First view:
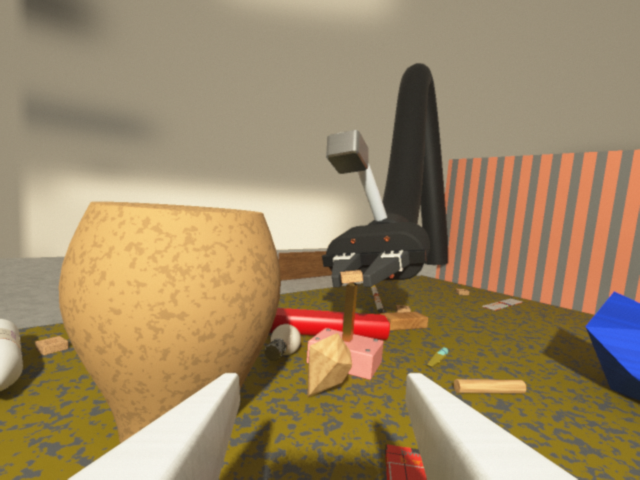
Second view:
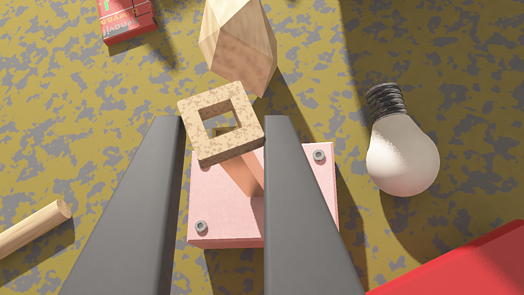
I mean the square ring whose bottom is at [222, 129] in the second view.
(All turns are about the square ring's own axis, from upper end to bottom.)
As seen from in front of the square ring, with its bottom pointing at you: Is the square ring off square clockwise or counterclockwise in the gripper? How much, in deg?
clockwise, 22.2 degrees

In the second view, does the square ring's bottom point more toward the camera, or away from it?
away

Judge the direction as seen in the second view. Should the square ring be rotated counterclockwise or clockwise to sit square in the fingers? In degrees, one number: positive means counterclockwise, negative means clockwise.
-22.2
